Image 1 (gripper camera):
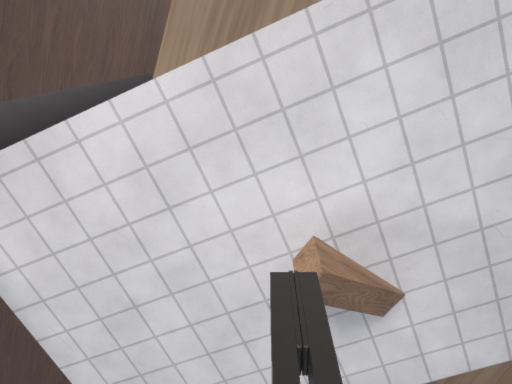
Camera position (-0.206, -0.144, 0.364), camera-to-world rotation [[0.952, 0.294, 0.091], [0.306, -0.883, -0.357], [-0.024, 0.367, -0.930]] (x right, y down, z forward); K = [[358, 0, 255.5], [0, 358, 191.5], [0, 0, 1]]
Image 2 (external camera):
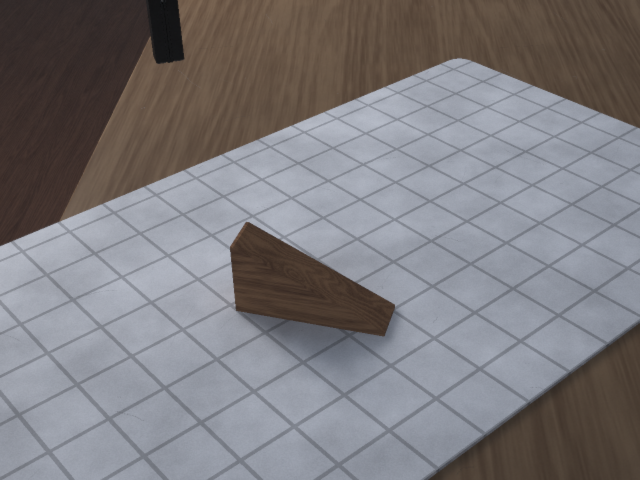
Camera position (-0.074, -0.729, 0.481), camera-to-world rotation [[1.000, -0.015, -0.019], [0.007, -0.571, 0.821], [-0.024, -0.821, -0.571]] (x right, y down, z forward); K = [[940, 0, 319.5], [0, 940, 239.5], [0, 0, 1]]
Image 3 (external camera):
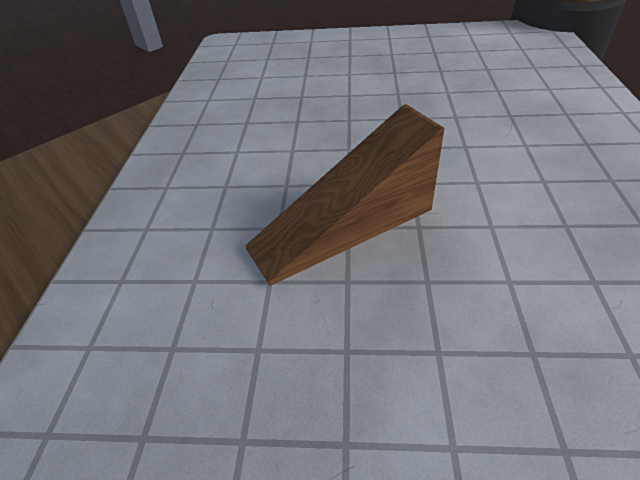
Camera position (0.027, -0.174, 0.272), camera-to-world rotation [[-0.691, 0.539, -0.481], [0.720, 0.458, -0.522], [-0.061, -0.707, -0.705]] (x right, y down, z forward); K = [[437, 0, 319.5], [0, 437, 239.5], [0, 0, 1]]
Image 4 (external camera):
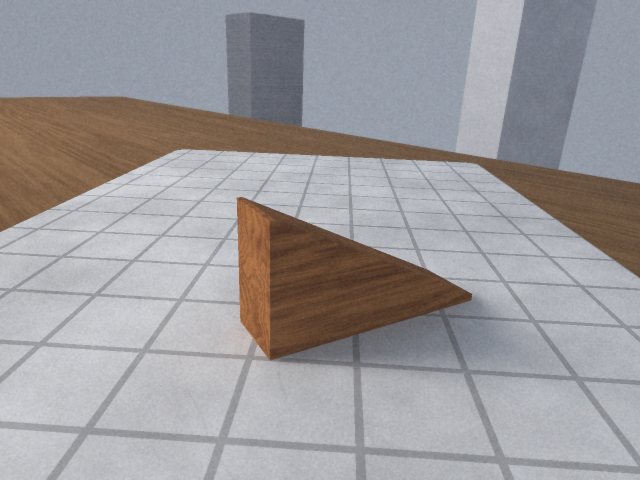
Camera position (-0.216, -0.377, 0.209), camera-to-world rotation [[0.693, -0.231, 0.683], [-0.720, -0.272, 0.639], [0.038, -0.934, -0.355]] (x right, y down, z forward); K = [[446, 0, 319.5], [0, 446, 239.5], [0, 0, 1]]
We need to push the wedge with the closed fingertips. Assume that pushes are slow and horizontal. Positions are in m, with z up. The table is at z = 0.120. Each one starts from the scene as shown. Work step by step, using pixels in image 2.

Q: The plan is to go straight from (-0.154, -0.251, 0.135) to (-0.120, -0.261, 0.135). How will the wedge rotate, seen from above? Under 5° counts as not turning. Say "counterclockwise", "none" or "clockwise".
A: Center of mass: (292, 284)
Path: (211, 260) to (265, 268)
Looking along the push, its line passes 0.013 m left of the center of mass.
Pushing on the left turns it clockwise.
Answer: clockwise

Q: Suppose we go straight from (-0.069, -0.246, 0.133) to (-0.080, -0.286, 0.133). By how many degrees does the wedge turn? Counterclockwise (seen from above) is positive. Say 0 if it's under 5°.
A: Center of mass: (292, 284)
Path: (347, 255) to (328, 295)
Looking along the push, its line passes 0.023 m left of the center of mass.
Pushing on the left turns it clockwise.
Answer: -29

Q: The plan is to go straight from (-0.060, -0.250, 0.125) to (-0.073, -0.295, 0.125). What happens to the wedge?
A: Center of mass: (292, 284)
Path: (361, 270) to (341, 315)
Looking along the push, its line passes 0.032 m left of the center of mass.
Pushing on the left turns it clockwise.
Answer: It slides, and turns clockwise by about 35° (seen from above).

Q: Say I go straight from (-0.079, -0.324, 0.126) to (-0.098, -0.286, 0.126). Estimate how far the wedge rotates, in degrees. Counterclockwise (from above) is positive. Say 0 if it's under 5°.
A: Center of mass: (292, 284)
Path: (332, 345) to (299, 305)
The line of the push goes through the center of mass.
The fingertip meets that side 44° from head-on, so it slides along it, and the force ends up right of the center of mass.
That turns it counterclockwise.
Answer: 23

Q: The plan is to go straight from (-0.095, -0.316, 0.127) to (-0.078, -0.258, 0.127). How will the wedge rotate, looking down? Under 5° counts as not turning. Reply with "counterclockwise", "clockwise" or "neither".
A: Center of mass: (292, 284)
Path: (304, 336) to (332, 275)
Looking along the push, its line passes 0.017 m right of the center of mass.
Pushing on the right turns it counterclockwise.
Answer: counterclockwise
